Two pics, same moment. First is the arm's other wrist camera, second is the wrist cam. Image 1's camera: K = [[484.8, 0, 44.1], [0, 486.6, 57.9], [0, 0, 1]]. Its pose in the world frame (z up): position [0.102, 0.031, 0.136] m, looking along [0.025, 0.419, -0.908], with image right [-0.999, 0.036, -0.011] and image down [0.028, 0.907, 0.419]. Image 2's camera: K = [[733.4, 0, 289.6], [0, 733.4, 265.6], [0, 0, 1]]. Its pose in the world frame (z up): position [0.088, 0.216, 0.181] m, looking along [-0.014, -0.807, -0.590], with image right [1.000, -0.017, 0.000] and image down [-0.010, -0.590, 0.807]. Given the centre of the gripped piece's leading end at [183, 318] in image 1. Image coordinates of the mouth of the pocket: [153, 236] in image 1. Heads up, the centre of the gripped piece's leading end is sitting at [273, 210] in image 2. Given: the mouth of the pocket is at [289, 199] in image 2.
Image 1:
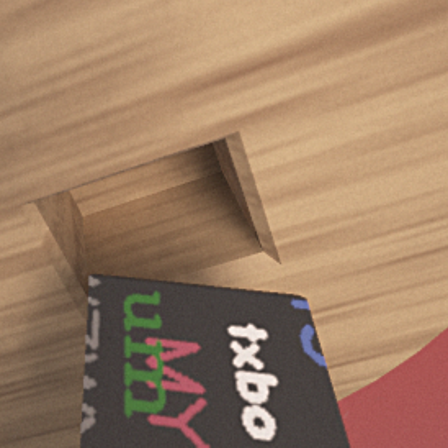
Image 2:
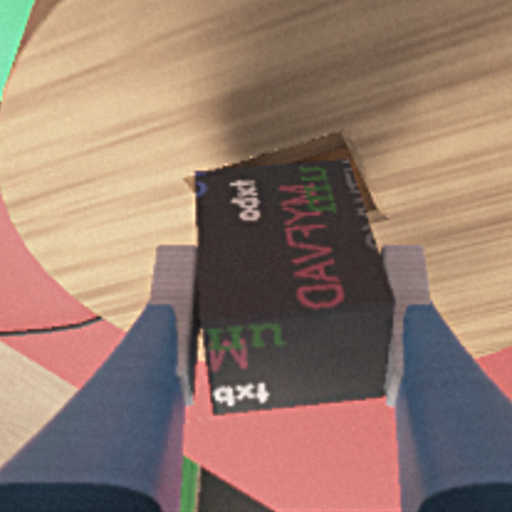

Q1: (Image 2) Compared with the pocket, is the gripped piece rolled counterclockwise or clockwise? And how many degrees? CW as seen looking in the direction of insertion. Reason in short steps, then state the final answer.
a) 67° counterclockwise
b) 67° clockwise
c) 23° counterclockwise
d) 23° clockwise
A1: Across its leading end, its midline runs from [203, 216] to [341, 205]
Matched to the pocket, that would run from [211, 237] to [337, 183]
So it's rolled about 23° clockwise
=> d
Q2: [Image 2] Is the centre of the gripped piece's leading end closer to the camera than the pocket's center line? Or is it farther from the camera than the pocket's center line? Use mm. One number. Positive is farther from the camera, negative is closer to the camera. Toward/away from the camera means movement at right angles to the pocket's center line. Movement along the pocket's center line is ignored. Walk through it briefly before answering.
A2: Image 2: leading end at [273, 210], pocket at [289, 199]
Image 1: leading end at [183, 318], pocket at [153, 236]
Let g be the gap along the axis, d the offset away from image 2's camera, and s the offset to the right in image 2
s ≈ -3.5 mm
In image 2 it looks 2.4 mm out along the axis: 0.75 g + 0.66 d + 0.01 s = 2.4
In image 1 it looks 12.6 mm out along the axis: 0.72 g - 0.67 d - 0.19 s = 12.6
Solving: g = 9.7 mm, d = -7.4 mm
=> -7.4
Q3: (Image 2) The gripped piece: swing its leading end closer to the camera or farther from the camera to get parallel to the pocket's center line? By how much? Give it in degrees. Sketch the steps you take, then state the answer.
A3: Leading end at [273, 210]
30 mm back along its center line: [290, 312]
If it were straight, that would be at [270, 337]
The difference has a component of 20.2 px closer to the camera
At about 2.96 px/mm, that's 20.2 / 2.96 = 6.8 mm
Its rear end leans asin(6.8 / 30) = 13° that way, so its leading end points farther from the camera
=> closer, 13°
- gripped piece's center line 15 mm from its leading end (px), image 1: [194, 433]
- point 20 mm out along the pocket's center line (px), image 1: [182, 349]
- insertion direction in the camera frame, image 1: [0.01, -0.42, 0.91]
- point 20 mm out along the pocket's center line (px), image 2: [289, 273]
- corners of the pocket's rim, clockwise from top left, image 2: [194, 181], [340, 138], [378, 216], [247, 250]
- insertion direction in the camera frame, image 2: [0.00, -0.81, 0.59]
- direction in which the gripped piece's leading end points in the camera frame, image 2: [-0.12, -0.65, 0.75]
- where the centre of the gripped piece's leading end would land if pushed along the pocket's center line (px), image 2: [273, 175]
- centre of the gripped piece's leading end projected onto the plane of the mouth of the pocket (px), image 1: [169, 268]
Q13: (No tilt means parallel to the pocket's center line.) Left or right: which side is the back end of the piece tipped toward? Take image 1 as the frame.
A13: Left
